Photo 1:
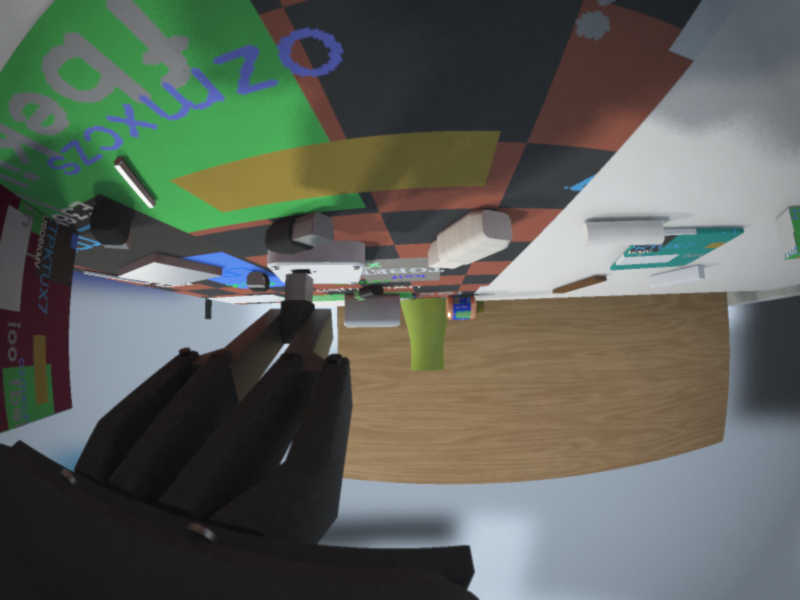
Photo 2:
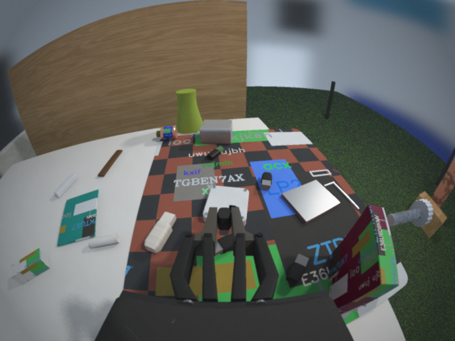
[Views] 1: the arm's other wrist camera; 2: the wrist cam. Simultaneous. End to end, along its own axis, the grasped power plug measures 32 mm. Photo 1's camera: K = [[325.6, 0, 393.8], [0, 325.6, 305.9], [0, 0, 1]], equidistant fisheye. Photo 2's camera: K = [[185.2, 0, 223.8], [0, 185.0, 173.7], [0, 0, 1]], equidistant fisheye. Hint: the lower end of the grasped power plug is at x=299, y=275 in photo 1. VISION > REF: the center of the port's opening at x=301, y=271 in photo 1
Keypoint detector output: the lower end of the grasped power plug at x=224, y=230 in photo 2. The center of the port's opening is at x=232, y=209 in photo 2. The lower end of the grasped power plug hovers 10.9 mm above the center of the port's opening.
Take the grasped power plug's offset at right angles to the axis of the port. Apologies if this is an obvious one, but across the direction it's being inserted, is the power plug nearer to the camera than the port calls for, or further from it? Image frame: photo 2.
nearer
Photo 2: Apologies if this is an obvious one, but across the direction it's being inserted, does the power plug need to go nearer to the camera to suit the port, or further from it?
further
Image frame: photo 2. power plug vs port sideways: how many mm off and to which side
11 mm, left
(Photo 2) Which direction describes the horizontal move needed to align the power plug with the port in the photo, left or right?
Right
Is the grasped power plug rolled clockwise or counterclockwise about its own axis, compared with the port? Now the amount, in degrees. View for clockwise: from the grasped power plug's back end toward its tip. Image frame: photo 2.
Hard to tell from this view: somewhere between 11° clockwise and 19° counterclockwise. I'd look again from closer, or from another side.
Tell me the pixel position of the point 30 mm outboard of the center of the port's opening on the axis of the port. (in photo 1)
x=300, y=321
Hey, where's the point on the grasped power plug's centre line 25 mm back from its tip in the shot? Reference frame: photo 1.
x=297, y=328
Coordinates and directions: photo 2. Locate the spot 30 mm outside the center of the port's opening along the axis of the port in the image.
x=233, y=193
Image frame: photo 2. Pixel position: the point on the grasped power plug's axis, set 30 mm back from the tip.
x=224, y=214
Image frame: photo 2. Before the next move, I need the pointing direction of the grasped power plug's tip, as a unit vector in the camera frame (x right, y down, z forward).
[0.00, 0.78, 0.63]
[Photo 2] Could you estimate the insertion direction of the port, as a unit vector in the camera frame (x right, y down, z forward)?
[0.02, 0.78, 0.62]
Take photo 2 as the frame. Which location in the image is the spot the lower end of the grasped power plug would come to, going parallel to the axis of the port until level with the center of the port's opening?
x=224, y=235
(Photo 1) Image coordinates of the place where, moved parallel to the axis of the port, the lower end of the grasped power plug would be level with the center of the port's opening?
x=300, y=253
